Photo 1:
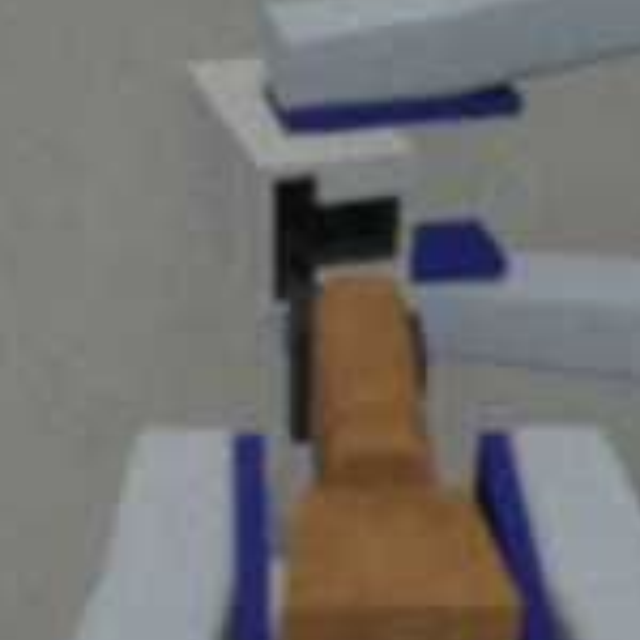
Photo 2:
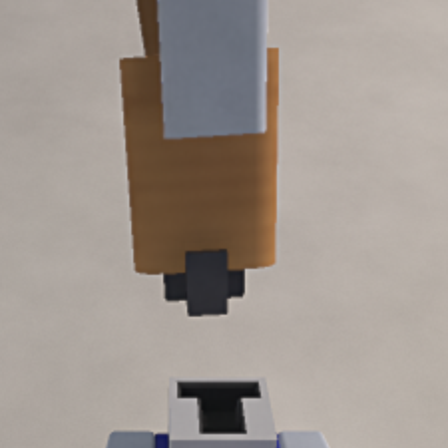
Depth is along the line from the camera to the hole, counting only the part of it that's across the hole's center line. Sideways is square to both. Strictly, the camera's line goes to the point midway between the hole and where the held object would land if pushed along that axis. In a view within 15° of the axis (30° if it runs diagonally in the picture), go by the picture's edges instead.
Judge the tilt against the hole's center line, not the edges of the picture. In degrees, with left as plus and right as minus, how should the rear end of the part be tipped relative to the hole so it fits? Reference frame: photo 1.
-14°
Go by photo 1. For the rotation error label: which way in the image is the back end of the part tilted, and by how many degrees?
Left, 14°
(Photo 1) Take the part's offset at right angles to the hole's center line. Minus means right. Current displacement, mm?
4.8 mm
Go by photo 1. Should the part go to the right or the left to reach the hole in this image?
The right
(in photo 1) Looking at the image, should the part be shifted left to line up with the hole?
No
